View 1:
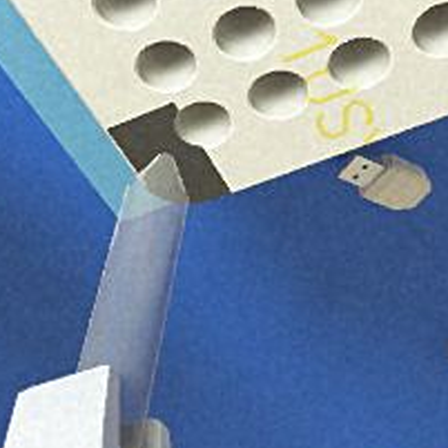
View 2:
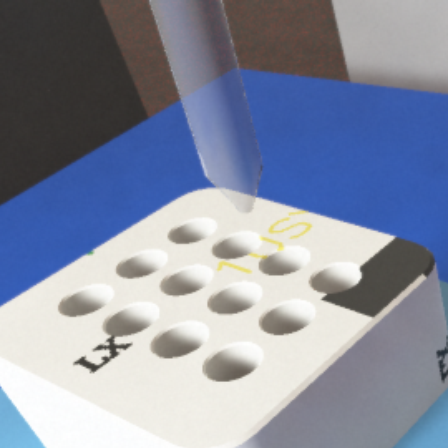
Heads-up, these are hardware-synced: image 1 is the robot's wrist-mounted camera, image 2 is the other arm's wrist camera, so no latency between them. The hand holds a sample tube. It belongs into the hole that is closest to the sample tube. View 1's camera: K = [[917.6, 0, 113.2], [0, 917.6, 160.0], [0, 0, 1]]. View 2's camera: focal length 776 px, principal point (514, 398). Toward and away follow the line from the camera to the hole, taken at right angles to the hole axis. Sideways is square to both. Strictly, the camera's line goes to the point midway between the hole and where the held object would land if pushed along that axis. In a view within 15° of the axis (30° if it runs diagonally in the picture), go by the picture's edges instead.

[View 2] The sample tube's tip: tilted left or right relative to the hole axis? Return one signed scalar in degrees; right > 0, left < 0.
-3.2

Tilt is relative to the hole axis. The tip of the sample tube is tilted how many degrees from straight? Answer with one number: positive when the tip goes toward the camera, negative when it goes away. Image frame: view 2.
-9.3°

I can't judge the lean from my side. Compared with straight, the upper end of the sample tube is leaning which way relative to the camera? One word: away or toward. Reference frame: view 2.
toward

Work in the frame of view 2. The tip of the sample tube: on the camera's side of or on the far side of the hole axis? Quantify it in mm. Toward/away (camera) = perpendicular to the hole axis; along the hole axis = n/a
0.4 mm to the camera's side
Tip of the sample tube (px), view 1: (165, 158)
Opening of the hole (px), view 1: (166, 67)
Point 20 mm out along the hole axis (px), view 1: (167, 144)
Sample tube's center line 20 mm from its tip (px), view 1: (142, 260)
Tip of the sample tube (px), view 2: (245, 209)
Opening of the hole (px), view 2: (287, 316)
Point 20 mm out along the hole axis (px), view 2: (255, 226)
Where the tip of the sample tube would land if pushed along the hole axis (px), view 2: (285, 318)
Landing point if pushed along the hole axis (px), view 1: (164, 64)

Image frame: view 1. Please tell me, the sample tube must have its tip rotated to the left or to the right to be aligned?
To the left.
